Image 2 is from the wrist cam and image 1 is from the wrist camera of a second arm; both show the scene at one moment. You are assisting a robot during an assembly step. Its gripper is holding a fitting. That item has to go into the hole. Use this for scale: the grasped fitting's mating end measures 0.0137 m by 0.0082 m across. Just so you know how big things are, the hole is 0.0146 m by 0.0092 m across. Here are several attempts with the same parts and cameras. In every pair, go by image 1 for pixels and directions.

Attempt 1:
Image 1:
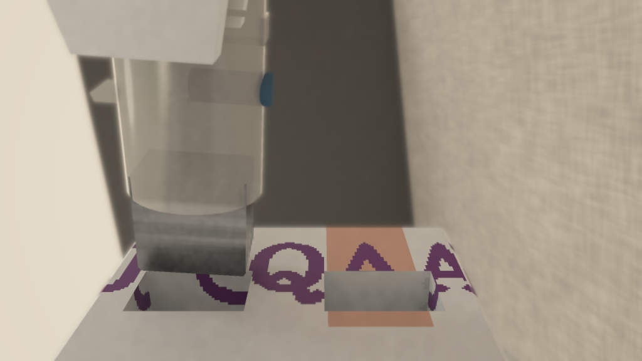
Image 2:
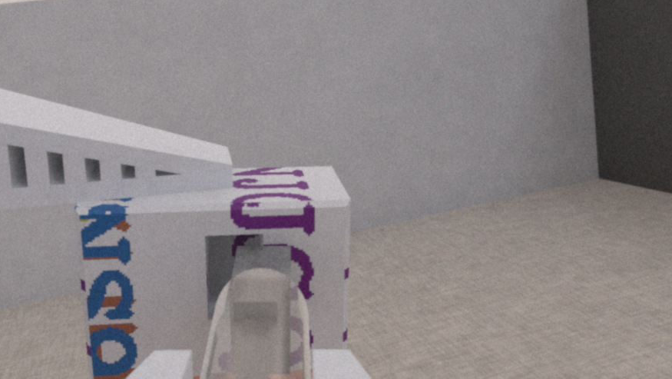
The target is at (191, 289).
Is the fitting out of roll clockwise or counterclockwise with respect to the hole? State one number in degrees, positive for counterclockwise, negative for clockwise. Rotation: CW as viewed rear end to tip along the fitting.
0

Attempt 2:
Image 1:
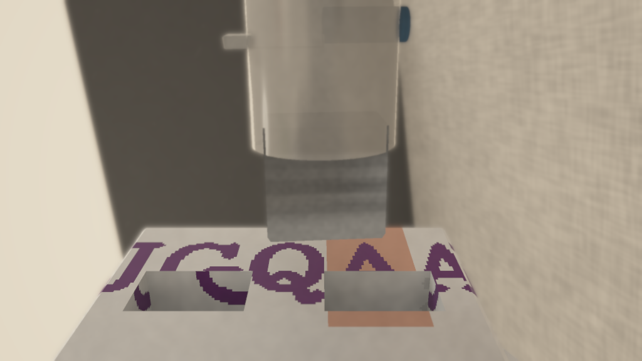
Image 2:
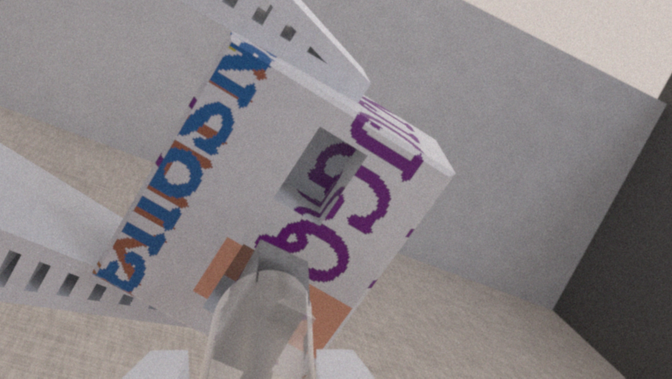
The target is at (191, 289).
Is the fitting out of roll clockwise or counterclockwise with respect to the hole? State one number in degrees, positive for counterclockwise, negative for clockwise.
4

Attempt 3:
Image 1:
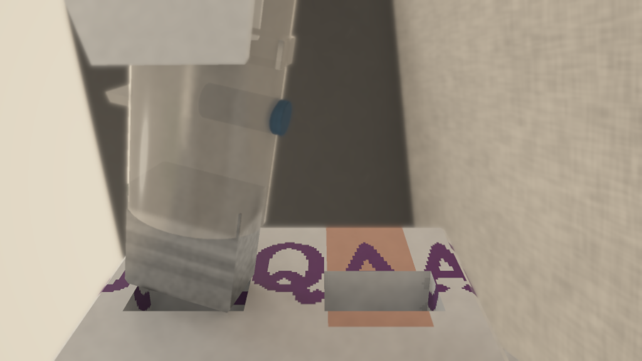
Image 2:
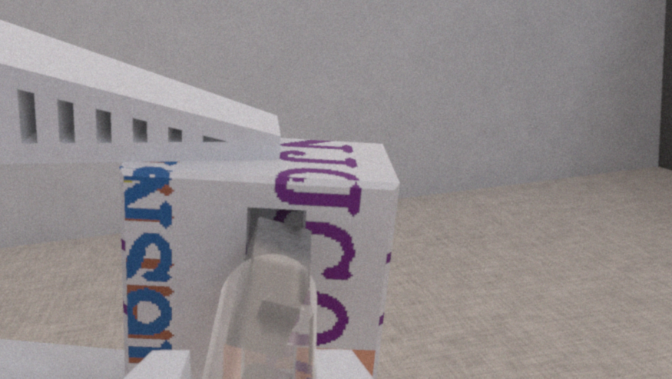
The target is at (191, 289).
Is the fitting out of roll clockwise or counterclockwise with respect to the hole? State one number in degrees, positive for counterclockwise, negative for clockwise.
-13

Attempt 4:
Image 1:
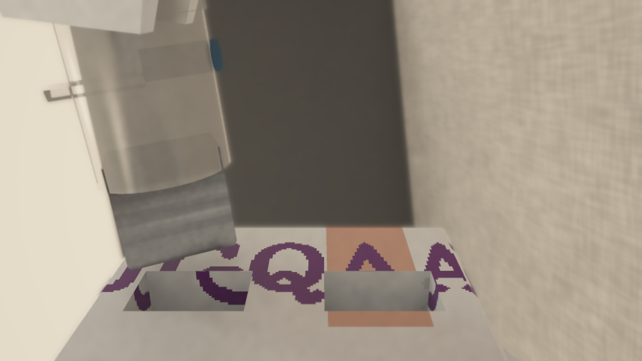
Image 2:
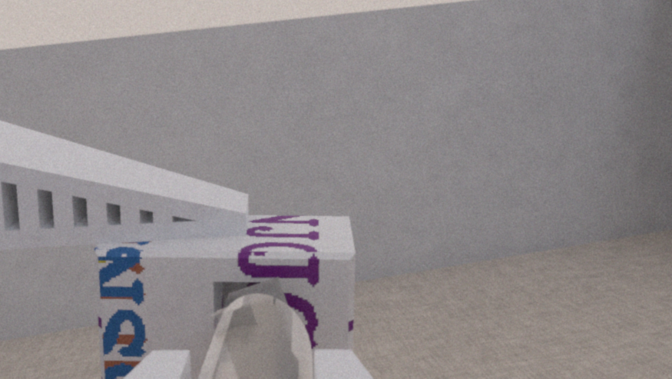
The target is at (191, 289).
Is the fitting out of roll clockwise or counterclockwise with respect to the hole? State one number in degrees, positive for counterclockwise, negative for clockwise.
19

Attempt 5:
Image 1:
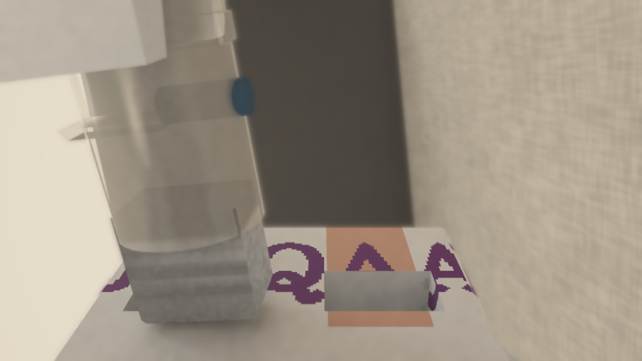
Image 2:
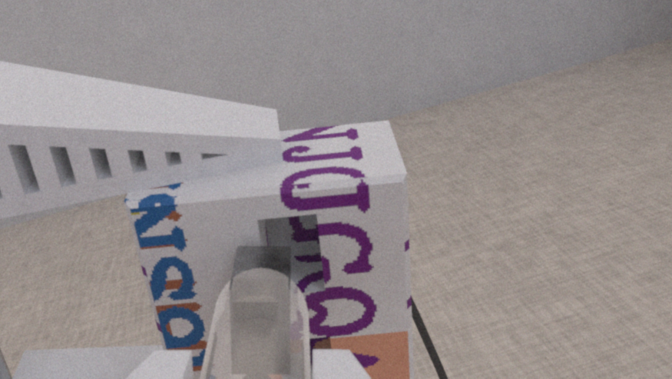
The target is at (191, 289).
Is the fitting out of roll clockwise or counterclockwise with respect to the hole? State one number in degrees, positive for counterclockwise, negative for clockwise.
-7

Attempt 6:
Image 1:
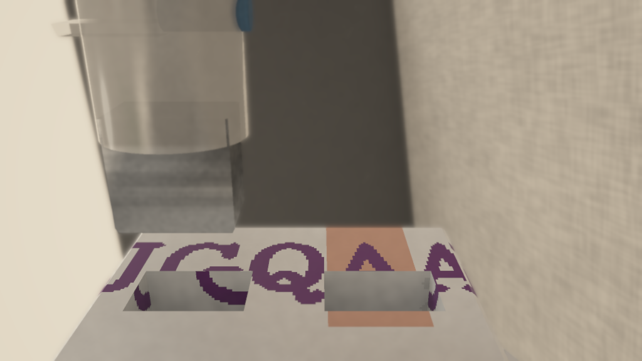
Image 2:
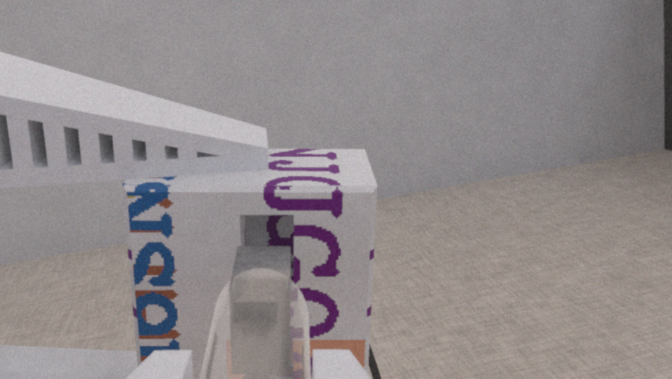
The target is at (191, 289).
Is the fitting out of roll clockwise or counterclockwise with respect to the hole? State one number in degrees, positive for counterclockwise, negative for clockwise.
0
